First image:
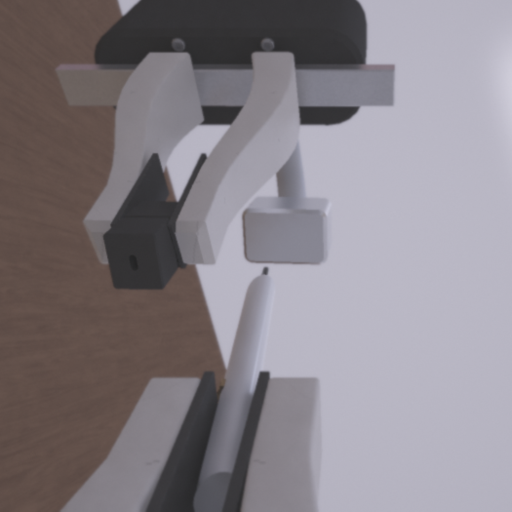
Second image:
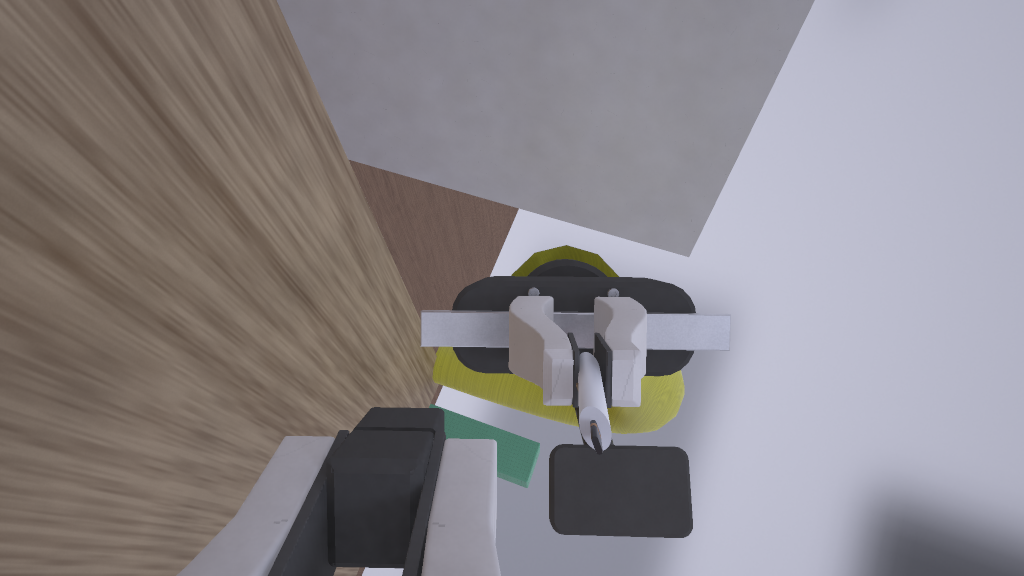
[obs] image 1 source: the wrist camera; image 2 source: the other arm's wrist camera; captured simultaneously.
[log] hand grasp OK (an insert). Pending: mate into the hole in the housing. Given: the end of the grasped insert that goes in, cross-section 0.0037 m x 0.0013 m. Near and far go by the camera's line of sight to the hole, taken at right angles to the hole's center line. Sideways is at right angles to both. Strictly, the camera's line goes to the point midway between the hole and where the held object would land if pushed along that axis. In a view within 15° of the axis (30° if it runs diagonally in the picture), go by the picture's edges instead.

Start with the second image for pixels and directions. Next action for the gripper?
Swing the insert's tail end 6° to the left, pivoting on its leading end. Twist it 22° anticlockwise, as seen from its tail end. Shift the insert 33.6 mm to the left. Then push it straight in.

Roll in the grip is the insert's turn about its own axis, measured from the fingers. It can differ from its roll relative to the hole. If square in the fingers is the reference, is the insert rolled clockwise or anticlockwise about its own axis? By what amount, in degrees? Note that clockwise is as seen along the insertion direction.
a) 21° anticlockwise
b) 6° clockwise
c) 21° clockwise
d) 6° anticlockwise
c

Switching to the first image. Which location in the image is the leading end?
(264, 273)

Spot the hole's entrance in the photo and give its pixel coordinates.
(133, 262)

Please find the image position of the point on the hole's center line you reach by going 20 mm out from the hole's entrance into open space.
(95, 305)

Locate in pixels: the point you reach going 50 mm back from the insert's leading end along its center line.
(232, 428)

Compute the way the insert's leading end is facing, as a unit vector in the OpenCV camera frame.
[-0.07, -0.40, 0.91]

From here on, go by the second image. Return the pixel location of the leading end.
(597, 445)

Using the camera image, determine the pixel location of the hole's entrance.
(407, 450)

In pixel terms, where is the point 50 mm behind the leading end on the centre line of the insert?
(590, 378)

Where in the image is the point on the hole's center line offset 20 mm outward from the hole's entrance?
(425, 414)

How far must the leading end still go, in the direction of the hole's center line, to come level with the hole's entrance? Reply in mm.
6.9 mm

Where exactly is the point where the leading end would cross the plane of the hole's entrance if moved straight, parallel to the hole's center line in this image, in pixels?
(602, 460)

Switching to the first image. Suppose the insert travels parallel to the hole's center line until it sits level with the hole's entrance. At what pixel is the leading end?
(270, 259)

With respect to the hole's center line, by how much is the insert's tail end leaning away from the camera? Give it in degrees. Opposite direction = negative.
-3

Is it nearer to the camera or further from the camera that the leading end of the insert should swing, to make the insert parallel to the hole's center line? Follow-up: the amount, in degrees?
Nearer, 3°
